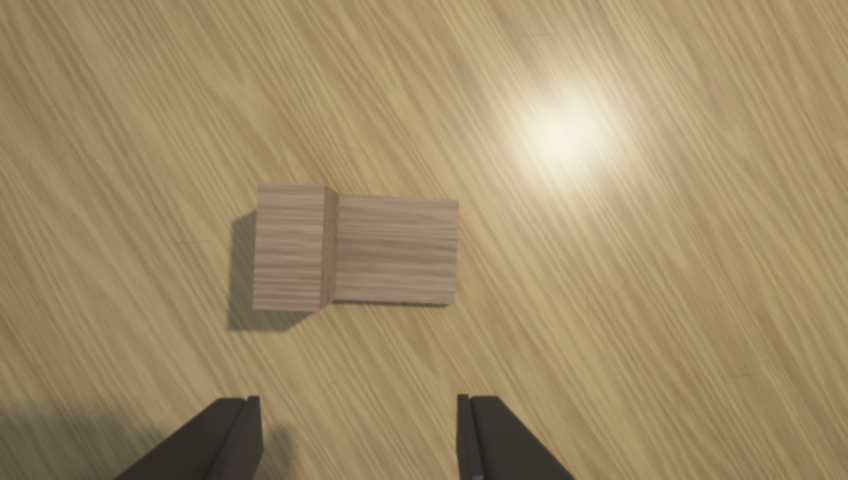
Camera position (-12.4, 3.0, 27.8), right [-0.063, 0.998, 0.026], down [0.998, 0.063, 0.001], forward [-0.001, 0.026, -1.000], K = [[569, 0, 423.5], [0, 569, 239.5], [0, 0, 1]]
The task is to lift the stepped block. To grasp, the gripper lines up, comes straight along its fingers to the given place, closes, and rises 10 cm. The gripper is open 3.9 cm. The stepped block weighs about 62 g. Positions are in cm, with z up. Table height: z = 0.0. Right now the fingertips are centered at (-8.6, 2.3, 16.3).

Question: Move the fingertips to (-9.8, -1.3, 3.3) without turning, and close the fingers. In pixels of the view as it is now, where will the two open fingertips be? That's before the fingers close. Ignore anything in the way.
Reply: (258, 292) and (349, 292)

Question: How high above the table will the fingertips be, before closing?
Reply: 3.3 cm

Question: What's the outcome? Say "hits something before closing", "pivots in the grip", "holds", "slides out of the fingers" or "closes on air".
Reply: holds

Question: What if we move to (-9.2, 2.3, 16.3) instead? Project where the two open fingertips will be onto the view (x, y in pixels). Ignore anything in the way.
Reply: (264, 398) and (457, 396)

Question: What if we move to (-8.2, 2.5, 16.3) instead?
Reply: (274, 445) and (467, 443)
